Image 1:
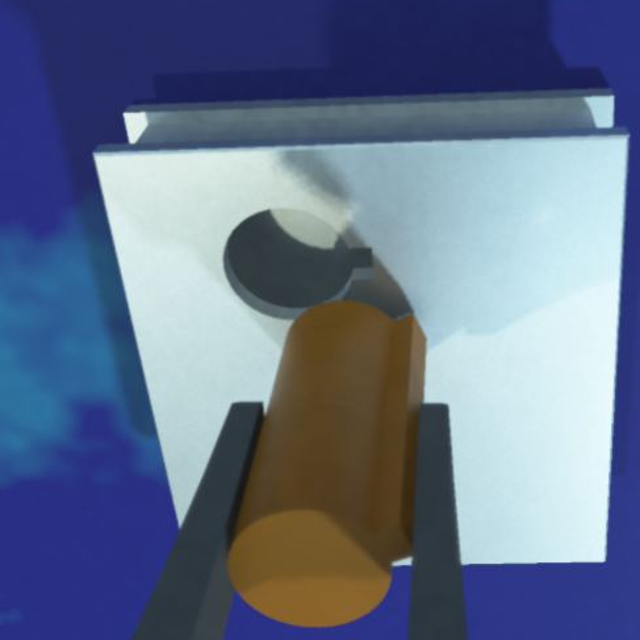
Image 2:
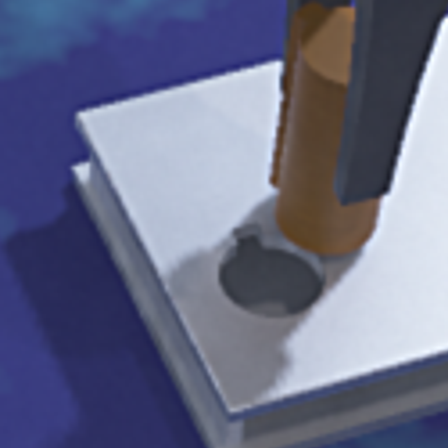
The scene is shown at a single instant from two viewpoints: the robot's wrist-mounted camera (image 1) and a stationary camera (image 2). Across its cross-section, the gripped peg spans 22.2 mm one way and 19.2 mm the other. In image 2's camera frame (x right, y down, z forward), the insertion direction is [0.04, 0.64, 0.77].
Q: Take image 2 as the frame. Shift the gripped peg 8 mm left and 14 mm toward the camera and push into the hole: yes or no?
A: No. Turn the gripped peg 21° clockwise, as seen from its tail end. Then make that move, and slide it straight in.
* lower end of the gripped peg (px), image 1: [346, 352]
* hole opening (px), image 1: [287, 265]
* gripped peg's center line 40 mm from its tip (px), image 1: [314, 543]
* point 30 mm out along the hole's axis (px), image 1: [252, 386]
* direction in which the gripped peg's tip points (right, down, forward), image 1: [0.02, -0.49, 0.87]
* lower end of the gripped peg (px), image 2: [326, 215]
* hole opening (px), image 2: [271, 275]
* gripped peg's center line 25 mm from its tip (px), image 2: [342, 123]
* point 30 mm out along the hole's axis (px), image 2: [288, 165]
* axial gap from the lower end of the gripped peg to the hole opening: 3 mm
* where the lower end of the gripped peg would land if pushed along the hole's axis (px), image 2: [324, 226]
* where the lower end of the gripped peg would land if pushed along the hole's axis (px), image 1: [347, 341]
